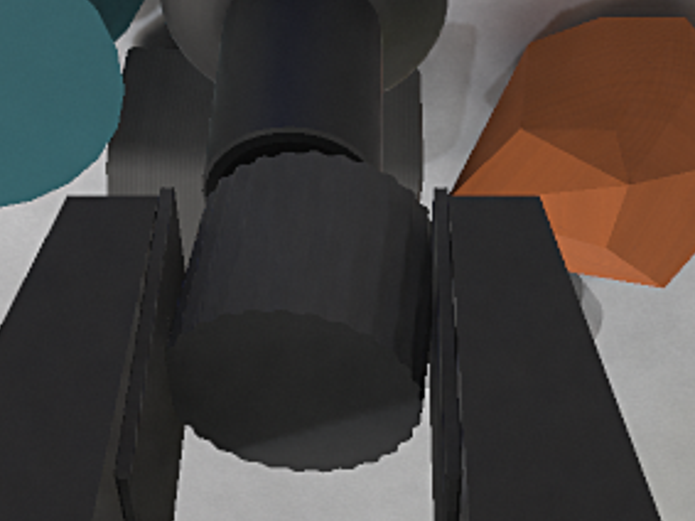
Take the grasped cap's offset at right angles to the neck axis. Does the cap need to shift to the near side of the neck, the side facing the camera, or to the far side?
near

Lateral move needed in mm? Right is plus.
-2.3 mm

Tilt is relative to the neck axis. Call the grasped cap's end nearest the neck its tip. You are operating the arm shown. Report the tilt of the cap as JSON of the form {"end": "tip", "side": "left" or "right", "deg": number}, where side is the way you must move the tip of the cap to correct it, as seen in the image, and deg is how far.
{"end": "tip", "side": "left", "deg": 6}
